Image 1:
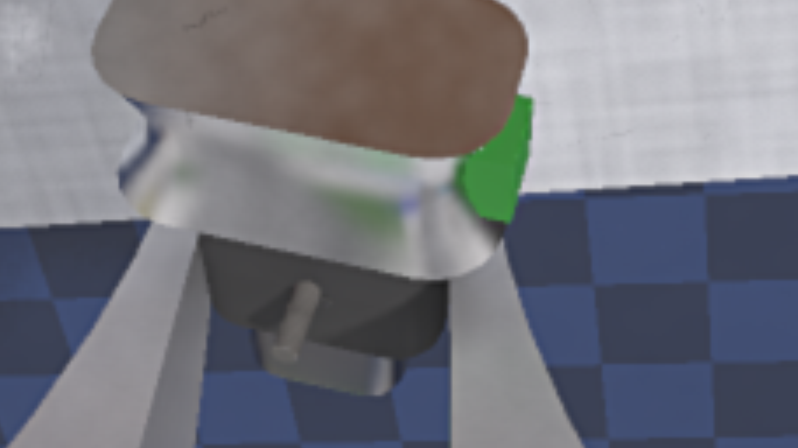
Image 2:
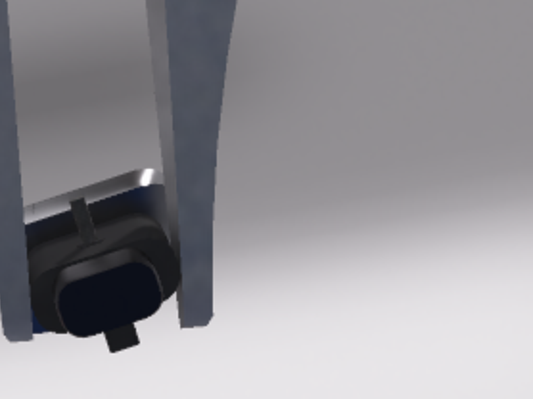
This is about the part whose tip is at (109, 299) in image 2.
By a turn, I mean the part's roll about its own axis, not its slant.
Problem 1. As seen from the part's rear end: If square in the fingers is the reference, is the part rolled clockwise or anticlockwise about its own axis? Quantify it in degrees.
clockwise, 14°
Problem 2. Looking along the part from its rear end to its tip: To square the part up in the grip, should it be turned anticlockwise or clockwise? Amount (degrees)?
anticlockwise, 14°
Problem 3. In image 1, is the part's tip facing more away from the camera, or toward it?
away
